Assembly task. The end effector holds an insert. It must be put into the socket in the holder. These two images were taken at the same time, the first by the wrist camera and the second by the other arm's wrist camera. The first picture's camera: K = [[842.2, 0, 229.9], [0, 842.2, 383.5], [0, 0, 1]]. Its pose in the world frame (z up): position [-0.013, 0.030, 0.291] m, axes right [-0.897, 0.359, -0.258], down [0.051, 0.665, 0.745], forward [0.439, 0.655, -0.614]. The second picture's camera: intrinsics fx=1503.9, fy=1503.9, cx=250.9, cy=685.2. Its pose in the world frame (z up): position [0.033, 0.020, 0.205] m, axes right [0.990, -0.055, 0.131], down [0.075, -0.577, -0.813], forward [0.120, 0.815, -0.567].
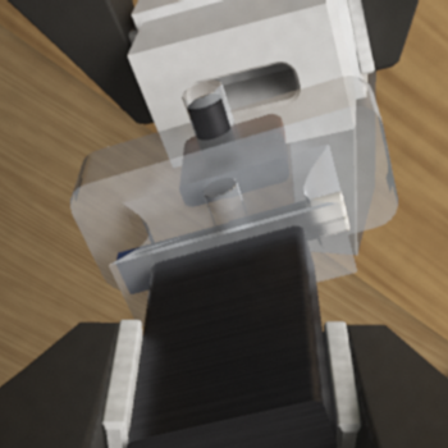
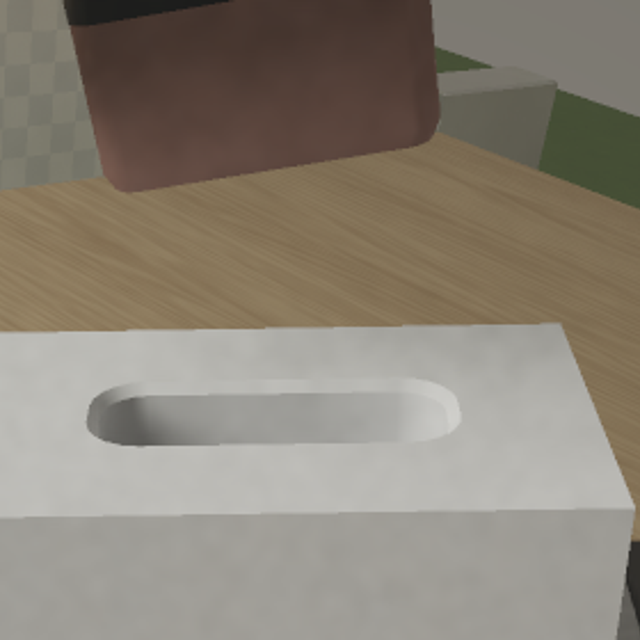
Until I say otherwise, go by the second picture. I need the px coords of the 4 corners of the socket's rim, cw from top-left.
(103, 386), (442, 381), (454, 436), (92, 441)
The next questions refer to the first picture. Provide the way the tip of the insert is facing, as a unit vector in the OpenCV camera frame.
[0.01, -0.65, 0.76]
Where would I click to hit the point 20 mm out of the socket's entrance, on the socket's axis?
(226, 161)
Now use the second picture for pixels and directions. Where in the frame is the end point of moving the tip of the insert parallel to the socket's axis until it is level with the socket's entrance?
(275, 404)
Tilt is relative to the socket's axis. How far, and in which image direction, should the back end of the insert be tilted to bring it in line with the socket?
8° to the right
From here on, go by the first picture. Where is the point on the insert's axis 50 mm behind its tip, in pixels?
(232, 343)
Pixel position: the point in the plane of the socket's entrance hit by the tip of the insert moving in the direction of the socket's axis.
(243, 97)
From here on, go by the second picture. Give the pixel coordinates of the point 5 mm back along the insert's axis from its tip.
(254, 39)
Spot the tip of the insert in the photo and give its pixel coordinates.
(272, 154)
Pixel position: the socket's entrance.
(272, 410)
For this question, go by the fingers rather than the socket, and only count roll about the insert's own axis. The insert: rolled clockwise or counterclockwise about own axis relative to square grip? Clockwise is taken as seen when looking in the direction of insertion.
counterclockwise
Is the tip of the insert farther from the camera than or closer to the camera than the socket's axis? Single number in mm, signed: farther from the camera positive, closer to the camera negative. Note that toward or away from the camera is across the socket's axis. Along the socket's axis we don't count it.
1
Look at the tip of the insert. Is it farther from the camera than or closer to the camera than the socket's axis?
farther
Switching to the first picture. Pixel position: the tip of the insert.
(234, 137)
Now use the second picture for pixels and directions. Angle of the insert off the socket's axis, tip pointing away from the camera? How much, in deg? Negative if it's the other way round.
4
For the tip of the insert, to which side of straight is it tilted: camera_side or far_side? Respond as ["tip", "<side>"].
["tip", "far_side"]
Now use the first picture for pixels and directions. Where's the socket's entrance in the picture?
(242, 92)
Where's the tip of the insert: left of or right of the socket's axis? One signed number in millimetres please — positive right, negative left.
0
